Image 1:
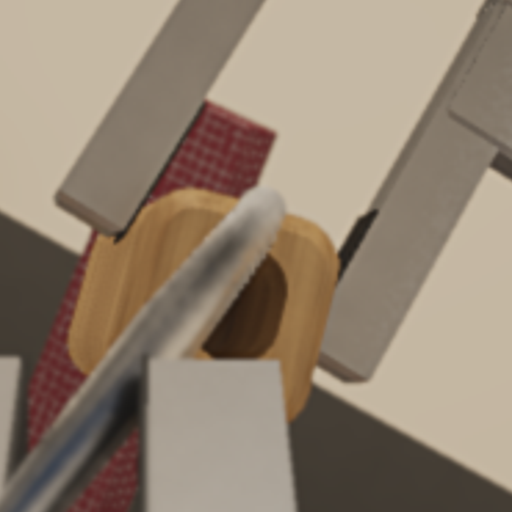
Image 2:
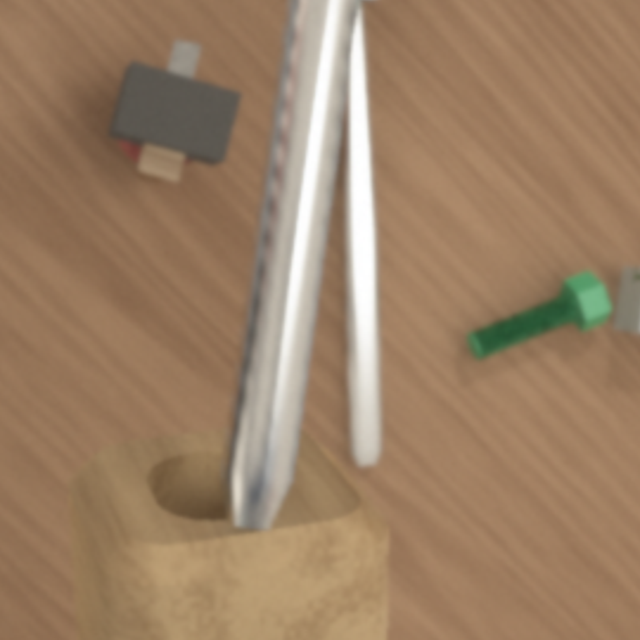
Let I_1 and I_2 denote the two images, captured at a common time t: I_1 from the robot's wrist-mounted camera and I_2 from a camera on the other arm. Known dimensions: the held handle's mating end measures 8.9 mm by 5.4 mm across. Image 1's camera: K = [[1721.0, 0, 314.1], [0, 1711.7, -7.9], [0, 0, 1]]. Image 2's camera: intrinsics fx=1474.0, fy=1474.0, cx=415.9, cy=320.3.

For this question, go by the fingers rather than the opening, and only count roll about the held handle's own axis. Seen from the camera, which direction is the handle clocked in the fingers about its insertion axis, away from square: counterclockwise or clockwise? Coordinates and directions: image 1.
clockwise

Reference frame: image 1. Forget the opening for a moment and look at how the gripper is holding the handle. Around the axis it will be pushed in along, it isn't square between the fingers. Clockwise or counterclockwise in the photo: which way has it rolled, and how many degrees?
clockwise, 22 degrees

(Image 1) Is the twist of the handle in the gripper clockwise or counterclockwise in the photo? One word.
clockwise

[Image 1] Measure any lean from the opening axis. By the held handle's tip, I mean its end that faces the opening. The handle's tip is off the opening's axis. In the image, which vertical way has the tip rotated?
Up

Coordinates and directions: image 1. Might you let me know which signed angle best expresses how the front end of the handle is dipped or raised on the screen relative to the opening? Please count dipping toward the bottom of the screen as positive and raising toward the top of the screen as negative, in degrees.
-15°

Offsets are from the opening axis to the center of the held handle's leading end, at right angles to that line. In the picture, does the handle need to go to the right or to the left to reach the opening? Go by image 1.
It needs to go to the left.

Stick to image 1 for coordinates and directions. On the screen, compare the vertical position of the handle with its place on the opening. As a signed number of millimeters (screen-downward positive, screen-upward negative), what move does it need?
+10.5 mm

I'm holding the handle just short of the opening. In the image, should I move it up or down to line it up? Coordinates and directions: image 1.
down

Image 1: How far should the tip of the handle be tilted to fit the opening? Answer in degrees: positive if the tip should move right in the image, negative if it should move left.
-19°

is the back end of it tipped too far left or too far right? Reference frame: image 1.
left

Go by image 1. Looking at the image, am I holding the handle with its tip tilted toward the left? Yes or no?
No

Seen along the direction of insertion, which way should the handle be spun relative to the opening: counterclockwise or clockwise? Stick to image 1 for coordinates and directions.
It should be spun counterclockwise.

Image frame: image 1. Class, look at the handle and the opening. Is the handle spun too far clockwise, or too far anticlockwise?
clockwise
